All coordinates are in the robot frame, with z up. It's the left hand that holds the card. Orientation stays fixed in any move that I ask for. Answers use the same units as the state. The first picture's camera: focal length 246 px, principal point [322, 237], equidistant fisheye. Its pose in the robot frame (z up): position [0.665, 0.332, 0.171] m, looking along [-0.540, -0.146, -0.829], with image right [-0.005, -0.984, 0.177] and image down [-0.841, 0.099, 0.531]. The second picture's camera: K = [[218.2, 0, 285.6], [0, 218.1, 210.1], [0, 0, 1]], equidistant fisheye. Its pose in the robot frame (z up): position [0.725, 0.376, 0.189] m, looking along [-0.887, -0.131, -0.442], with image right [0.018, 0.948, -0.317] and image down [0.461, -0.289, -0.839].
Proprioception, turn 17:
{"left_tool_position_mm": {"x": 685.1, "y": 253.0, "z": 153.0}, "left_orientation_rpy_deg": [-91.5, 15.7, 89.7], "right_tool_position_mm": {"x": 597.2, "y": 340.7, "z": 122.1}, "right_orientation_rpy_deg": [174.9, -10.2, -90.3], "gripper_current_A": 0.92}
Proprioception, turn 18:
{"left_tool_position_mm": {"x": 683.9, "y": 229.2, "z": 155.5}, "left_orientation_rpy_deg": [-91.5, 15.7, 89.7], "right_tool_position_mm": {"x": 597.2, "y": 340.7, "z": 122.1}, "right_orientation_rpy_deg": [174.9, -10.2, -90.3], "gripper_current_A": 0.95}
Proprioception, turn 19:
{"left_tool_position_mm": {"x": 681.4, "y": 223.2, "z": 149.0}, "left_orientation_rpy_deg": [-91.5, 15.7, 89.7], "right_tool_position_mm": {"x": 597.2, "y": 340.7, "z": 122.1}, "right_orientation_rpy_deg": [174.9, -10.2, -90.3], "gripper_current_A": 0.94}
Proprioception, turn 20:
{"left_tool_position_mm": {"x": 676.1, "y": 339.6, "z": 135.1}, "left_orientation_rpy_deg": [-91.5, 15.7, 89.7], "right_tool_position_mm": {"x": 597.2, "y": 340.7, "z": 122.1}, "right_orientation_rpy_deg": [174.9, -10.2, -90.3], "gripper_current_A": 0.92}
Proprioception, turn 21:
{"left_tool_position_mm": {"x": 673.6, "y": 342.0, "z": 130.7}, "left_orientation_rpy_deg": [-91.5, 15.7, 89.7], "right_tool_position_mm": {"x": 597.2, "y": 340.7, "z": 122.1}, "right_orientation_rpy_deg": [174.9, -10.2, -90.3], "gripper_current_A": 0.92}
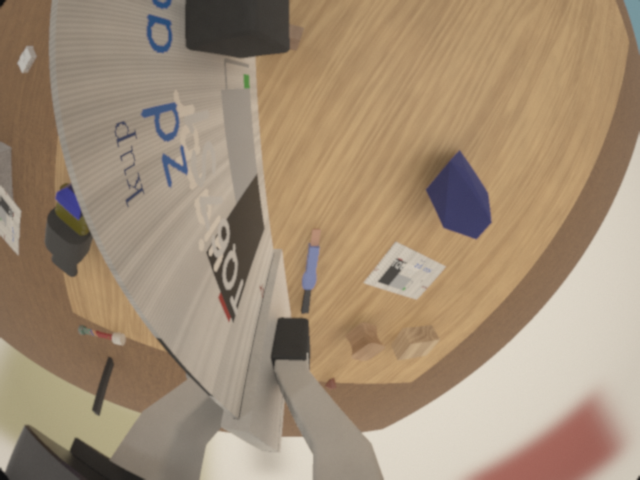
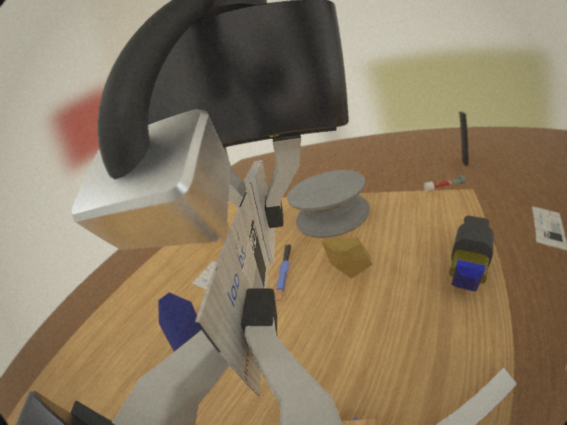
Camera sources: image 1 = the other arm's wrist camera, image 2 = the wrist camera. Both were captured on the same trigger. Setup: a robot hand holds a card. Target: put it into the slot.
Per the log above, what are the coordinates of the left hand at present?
{"x": 673.6, "y": 342.0, "z": 130.7}
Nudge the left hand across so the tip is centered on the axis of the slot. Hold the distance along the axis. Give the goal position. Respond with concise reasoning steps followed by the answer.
Now at {"x": 673.6, "y": 342.0, "z": 130.7}
Move by {"x": 0.0, "y": 0.0, "z": -0.1}
x: 673.6 + 0.0 = 673.6
y: 342.0 + 0.0 = 342.0
z: 130.7 - 0.1 = 130.6
Answer: {"x": 673.6, "y": 342.0, "z": 130.6}
